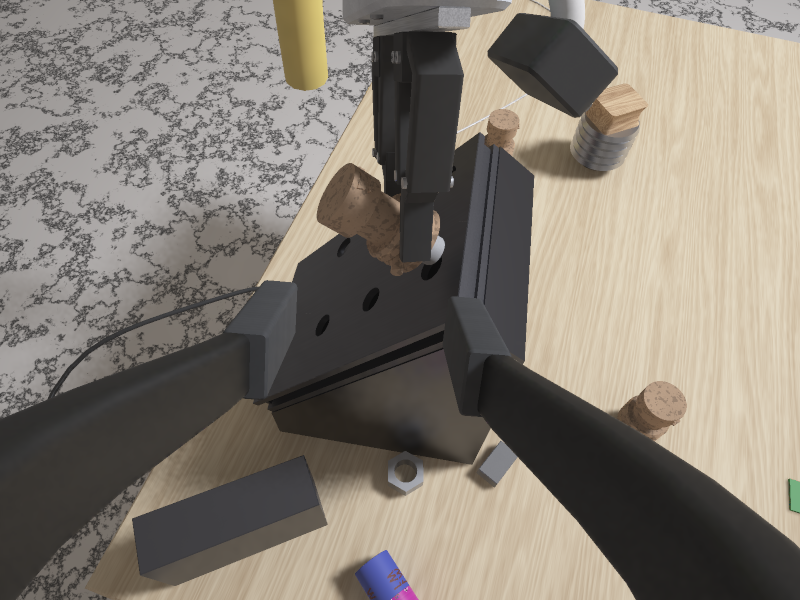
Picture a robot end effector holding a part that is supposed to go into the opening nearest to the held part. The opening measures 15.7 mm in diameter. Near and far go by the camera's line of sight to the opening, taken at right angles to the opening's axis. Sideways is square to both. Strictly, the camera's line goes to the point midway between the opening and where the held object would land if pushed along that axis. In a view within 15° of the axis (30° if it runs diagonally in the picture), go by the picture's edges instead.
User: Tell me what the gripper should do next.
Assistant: Swing the part's tail end 3.0° up in the image, pivoting on its leading end. Move the part 0.7 cm down in the image and 1.0 cm away from the camera. Then slide it straight in.
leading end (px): (434, 251)
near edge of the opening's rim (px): (437, 271)
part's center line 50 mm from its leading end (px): (351, 202)
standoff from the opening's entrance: 0.9 cm
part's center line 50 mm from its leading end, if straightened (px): (353, 196)
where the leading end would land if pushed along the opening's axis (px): (447, 260)
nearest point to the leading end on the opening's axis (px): (418, 258)
